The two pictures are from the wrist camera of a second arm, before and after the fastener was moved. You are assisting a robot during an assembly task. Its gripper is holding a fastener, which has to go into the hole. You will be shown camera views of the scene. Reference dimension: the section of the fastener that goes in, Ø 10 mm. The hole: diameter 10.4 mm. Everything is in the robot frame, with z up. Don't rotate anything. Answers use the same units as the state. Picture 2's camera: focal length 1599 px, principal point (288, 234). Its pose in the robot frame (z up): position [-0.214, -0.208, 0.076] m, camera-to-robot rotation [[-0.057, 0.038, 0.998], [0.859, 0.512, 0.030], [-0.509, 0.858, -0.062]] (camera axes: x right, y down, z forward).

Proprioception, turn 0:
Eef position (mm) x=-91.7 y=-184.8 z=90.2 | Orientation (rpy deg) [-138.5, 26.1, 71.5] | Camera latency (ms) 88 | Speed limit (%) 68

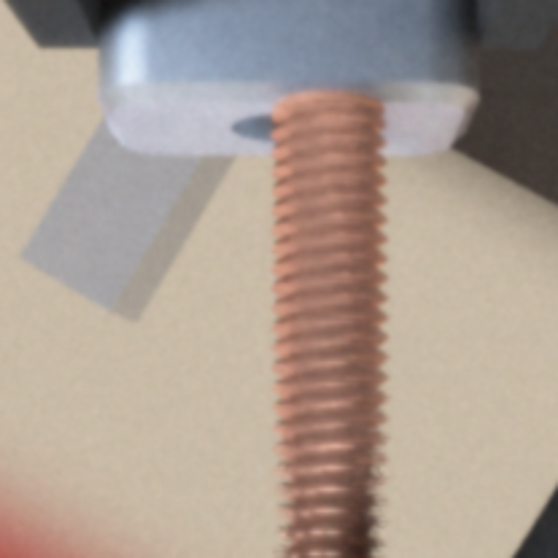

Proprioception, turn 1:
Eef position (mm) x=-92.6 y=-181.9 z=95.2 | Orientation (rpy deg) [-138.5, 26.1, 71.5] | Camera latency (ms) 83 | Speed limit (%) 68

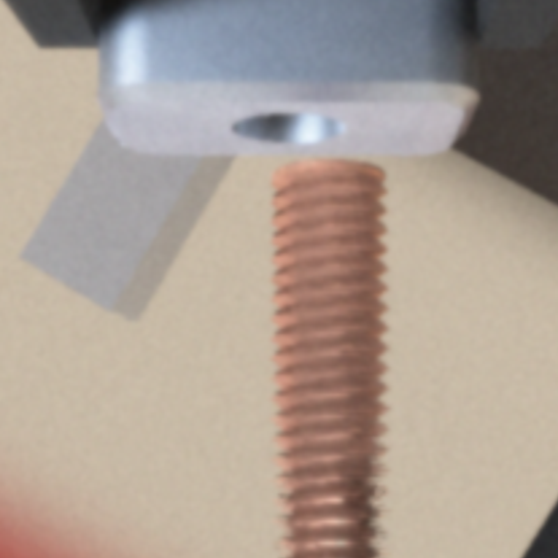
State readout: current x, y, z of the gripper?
x=-92.6 y=-181.9 z=95.2
